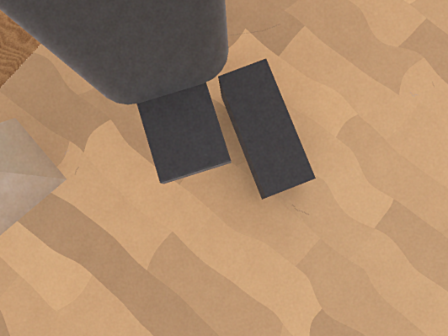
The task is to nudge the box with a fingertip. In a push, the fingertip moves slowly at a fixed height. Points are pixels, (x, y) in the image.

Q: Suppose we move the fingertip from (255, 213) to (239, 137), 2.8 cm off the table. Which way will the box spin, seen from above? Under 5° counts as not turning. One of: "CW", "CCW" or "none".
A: none
